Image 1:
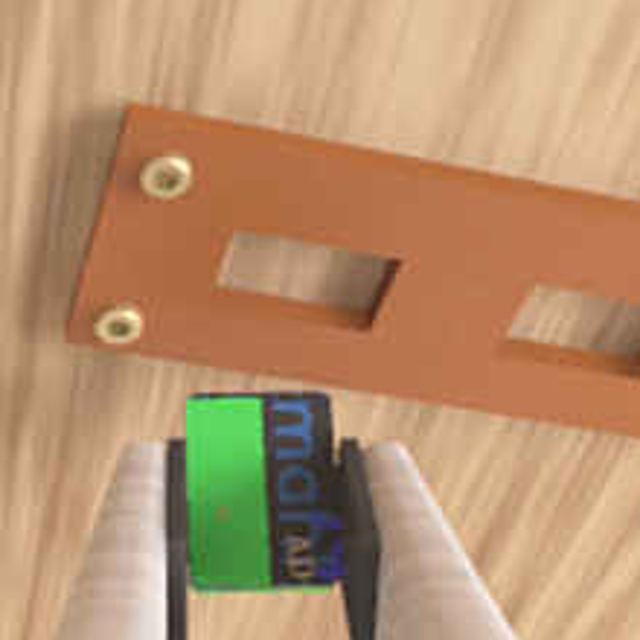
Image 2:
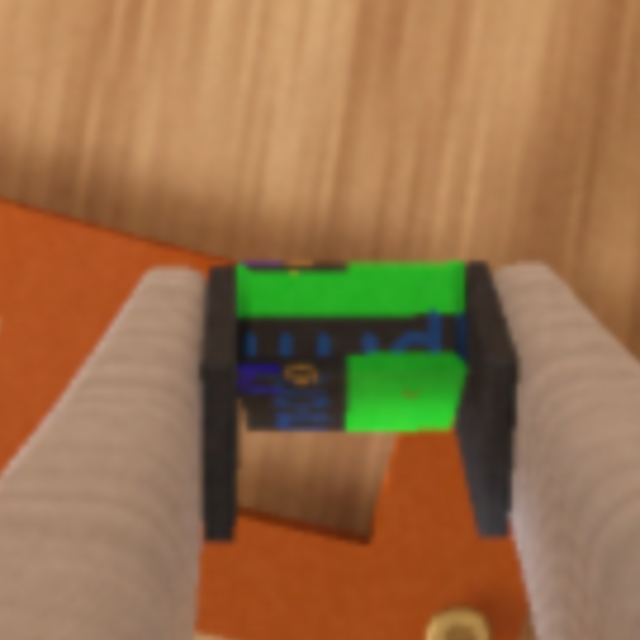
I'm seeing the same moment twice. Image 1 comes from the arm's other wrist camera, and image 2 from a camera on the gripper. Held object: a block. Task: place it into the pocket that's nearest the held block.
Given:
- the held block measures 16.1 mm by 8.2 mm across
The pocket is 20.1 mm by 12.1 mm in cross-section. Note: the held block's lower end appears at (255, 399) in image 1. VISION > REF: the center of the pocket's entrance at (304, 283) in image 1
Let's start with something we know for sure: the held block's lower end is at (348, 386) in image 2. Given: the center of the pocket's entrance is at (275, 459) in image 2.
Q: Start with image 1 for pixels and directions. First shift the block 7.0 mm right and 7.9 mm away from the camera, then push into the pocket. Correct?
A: No. That move goes the wrong way. Tilt the block's back end 2° right and 26° towards the camera, pivoting on its leading end. Twist it 14° clockwise, as seen from its back end. Shift the block 7.0 mm right and 7.9 mm towards the camera. Then guide it straight in.
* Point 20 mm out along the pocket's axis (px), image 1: (322, 418)
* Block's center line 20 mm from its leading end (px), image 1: (265, 586)
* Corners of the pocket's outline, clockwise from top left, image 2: (180, 367), (404, 421), (370, 546), (146, 493)
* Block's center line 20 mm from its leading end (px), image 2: (351, 313)
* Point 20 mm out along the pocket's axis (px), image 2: (271, 519)
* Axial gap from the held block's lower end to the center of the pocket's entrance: 9.9 mm
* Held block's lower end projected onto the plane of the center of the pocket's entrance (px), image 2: (344, 364)
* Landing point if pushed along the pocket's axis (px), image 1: (250, 336)

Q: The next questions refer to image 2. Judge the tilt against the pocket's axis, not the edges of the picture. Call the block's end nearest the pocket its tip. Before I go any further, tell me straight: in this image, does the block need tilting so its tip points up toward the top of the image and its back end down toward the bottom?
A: Yes

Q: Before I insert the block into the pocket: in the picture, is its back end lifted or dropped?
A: Lifted
